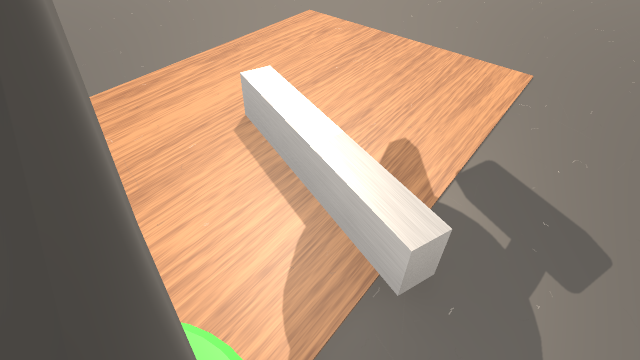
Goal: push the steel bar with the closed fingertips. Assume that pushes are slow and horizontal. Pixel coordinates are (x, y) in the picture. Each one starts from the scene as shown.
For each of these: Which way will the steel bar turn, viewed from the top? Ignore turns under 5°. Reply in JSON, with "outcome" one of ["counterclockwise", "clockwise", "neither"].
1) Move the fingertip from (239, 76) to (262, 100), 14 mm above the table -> {"outcome": "neither"}
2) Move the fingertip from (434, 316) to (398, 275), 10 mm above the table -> {"outcome": "neither"}
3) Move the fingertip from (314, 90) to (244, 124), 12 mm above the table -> {"outcome": "counterclockwise"}
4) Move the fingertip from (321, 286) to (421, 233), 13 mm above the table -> {"outcome": "counterclockwise"}
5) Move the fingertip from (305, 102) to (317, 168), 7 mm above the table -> {"outcome": "counterclockwise"}
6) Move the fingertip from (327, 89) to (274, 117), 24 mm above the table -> {"outcome": "counterclockwise"}
